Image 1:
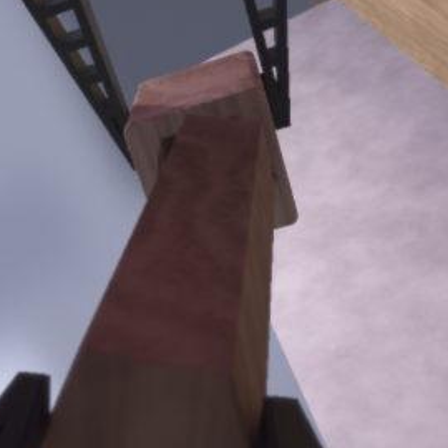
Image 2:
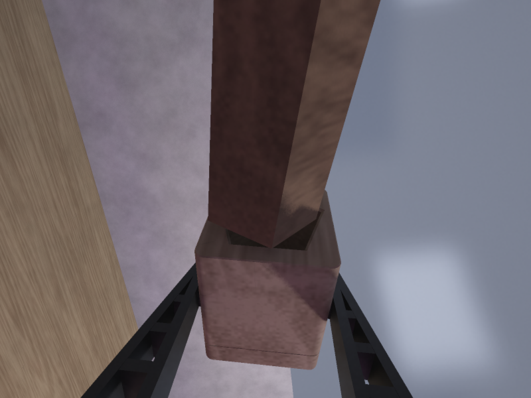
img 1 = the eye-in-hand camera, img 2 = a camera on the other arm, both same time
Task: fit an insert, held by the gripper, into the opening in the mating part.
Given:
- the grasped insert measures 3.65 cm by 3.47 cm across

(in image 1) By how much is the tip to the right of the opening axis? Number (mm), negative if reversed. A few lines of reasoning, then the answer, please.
Tip at [218, 165], opening at [212, 176]
Gap along the axis ≈ 5.4 mm
Pushed straight in, it lands at [218, 159]
Its miss has a component of 7.0 px right
Scale that way ≈ 3.15 px/mm
Offset = 7.0 / 3.15 = 2.2 mm
Final answer: 2.2
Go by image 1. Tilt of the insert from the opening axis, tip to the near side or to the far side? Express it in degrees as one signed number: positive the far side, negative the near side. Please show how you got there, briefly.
Tip at [218, 165]
50 mm back along its center line: [202, 230]
If it were straight, that would be at [222, 233]
The difference has a component of 3.6 px to the near side
At about 3.61 px/mm, that's 3.6 / 3.61 = 1.0 mm
Its rear end leans asin(1.0 / 50) = 1° that way, so its tip points to the far side
Final answer: 1
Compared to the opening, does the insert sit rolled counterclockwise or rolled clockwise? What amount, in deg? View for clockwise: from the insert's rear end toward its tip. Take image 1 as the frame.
clockwise, 22°
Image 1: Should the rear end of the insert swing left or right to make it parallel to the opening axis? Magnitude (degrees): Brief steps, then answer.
Tip at [218, 165]
50 mm back along its center line: [202, 230]
If it were straight, that would be at [222, 233]
The difference has a component of 19.9 px left
At about 4.01 px/mm, that's 19.9 / 4.01 = 5.0 mm
Its rear end leans asin(5.0 / 50) = 6° that way, so its tip points right
Final answer: right, 6°
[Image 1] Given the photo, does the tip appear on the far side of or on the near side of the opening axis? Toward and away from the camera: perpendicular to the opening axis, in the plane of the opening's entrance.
near side
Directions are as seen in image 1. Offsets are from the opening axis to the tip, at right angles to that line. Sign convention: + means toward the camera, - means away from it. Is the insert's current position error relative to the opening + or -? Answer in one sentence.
The error is +.
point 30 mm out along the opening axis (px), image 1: [213, 213]
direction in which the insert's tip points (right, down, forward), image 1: [0.21, -0.38, 0.90]
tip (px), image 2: [260, 210]
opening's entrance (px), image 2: [270, 215]
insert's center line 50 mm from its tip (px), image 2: [284, 54]
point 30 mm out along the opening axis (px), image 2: [275, 139]
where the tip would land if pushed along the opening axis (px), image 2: [260, 222]
